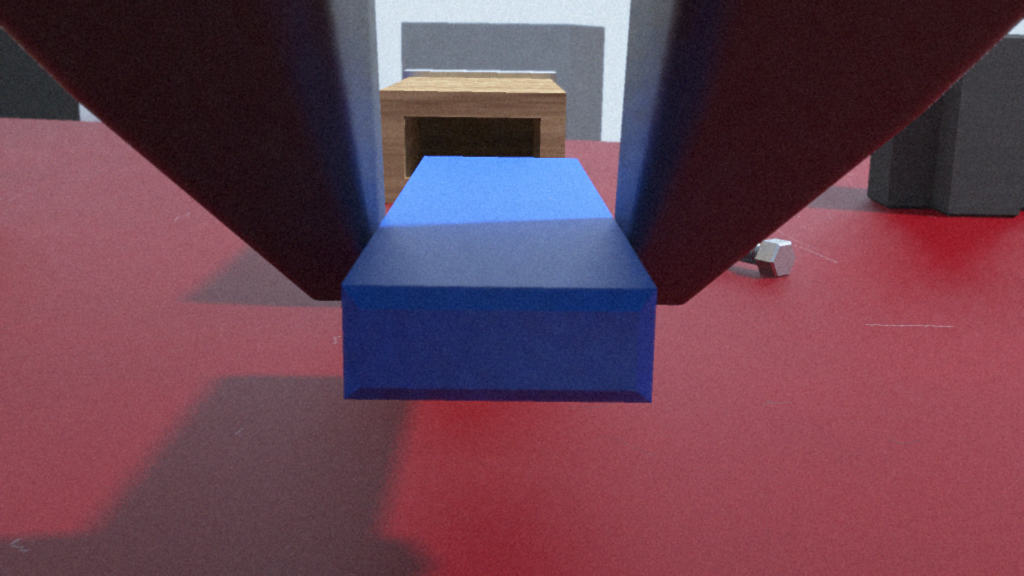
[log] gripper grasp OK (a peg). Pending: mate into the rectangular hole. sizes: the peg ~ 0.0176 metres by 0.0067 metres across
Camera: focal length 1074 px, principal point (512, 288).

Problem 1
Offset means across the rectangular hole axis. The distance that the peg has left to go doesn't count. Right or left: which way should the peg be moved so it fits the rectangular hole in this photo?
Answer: left
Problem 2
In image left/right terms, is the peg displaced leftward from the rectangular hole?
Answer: No
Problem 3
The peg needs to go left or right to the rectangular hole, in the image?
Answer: Left
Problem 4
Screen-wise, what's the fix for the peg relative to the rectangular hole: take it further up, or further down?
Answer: Take it further up on the screen.
